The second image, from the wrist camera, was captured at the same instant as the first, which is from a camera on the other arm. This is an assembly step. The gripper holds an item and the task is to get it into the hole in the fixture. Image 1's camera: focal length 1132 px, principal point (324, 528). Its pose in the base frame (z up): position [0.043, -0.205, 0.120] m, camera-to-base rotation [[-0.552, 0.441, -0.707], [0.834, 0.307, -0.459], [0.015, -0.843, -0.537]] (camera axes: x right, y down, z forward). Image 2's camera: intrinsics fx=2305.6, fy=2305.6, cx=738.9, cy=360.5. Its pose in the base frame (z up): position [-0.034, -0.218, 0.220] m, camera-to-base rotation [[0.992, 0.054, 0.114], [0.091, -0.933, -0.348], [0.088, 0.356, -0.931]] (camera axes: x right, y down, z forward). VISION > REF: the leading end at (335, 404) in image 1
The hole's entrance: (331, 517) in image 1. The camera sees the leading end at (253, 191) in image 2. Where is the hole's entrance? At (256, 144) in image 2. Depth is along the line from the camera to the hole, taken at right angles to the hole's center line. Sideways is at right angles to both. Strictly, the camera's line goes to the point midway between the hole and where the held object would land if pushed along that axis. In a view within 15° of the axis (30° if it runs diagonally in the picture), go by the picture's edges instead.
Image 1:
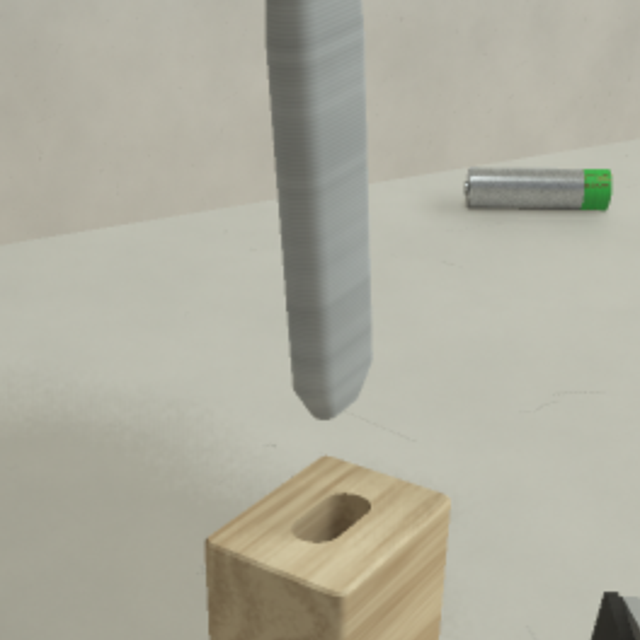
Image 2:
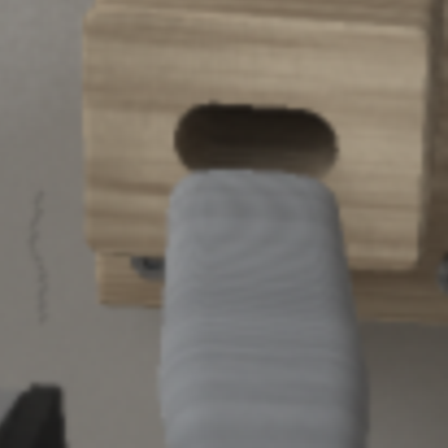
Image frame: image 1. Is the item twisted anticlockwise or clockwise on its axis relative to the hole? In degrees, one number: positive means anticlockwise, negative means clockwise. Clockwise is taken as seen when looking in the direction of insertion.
-1.8

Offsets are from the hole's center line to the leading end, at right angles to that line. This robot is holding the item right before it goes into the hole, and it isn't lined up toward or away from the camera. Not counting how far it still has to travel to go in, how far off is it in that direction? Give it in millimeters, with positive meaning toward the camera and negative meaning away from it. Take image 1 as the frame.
+1.7 mm

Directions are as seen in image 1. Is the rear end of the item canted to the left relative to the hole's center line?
yes

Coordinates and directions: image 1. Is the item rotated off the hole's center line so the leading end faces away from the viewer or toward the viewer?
away

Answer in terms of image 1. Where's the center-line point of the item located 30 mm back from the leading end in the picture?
(320, 125)

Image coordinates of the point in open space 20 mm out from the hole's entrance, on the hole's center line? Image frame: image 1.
(335, 358)

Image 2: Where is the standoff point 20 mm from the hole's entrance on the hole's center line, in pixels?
(223, 225)

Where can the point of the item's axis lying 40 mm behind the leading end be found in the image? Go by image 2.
(266, 412)

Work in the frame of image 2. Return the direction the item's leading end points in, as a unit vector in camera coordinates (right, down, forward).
[-0.21, -0.36, 0.91]

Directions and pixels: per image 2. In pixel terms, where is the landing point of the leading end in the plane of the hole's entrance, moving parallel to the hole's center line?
(275, 132)

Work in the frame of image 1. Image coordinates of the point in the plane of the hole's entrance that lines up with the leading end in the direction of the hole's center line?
(332, 525)
